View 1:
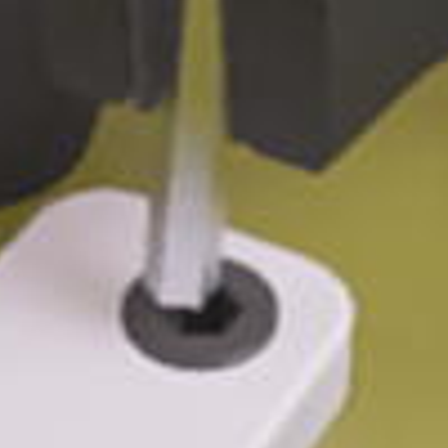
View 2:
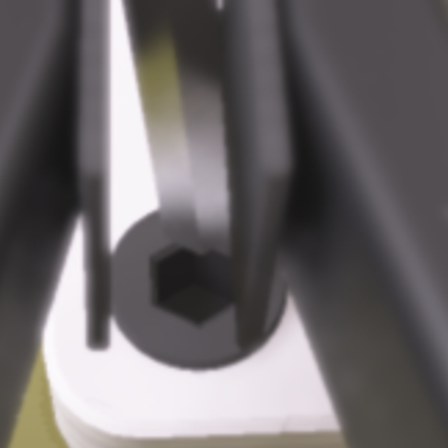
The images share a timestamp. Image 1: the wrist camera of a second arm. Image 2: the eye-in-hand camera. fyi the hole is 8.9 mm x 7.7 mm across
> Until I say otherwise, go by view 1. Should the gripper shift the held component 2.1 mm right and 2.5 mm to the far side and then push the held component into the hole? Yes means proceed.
No. Swing the held component's back end 5 deg left, pivoting on its lower end. Then make that move, and push it straight in.
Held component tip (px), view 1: (180, 285)
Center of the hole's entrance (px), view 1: (200, 306)
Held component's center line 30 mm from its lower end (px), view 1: (200, 62)
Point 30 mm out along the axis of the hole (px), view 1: (197, 90)
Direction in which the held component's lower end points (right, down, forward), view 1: [-0.07, 0.77, 0.64]
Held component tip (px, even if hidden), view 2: (200, 218)
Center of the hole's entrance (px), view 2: (196, 278)
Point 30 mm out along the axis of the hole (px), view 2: (198, 99)
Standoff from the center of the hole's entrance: 5.6 mm
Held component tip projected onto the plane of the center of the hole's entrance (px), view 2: (200, 247)
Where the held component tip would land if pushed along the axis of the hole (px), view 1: (180, 322)
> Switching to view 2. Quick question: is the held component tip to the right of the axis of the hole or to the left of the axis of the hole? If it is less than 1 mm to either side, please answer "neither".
neither
